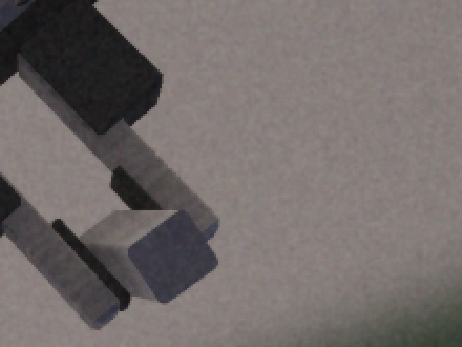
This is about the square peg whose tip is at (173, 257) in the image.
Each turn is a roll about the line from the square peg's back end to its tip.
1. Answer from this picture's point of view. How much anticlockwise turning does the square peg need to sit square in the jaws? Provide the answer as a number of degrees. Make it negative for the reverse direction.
4
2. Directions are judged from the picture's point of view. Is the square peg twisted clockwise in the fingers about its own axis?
Yes
